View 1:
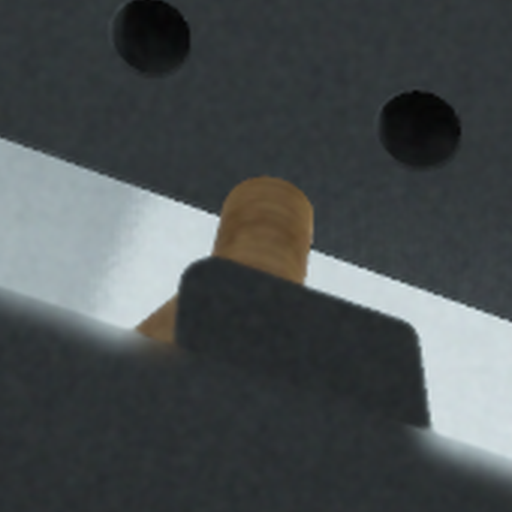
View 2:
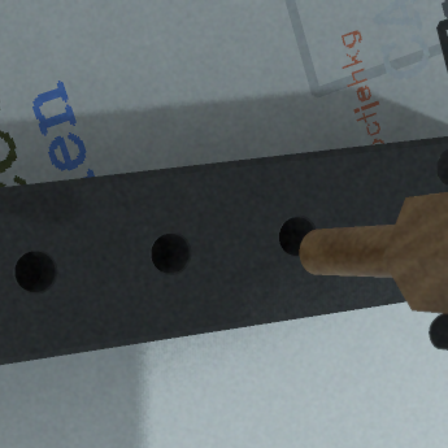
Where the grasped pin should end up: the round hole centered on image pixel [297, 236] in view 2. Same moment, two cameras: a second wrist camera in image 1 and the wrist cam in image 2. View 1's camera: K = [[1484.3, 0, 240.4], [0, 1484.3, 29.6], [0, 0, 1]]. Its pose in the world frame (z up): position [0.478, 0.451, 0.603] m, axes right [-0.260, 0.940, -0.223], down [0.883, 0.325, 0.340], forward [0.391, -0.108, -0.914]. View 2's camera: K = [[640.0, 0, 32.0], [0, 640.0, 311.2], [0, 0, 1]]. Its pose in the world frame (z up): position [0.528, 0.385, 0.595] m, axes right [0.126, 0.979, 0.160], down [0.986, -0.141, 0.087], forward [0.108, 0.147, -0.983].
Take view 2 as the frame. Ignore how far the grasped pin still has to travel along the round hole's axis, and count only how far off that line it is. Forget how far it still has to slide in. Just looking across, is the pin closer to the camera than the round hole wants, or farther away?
closer
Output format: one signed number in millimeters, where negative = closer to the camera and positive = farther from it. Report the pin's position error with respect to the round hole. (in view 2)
-9
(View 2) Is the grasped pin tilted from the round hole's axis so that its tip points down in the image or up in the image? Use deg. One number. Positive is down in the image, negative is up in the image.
0
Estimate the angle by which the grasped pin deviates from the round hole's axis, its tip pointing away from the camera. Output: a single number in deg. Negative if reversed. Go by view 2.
-7
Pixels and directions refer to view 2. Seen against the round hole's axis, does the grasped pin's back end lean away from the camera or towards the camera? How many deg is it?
7 deg away
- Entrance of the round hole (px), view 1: x=418, y=130
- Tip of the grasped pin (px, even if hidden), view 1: x=268, y=211
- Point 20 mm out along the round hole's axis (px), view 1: x=388, y=236
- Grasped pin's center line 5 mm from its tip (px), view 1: x=262, y=244
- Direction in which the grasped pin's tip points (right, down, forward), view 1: [0.11, -0.39, 0.92]
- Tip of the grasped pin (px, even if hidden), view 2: x=314, y=252
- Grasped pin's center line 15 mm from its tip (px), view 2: x=391, y=251
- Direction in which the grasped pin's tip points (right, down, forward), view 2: [-0.28, -0.08, 0.96]
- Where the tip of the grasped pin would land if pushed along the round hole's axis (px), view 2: x=253, y=252
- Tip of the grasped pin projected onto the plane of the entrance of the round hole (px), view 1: x=313, y=114
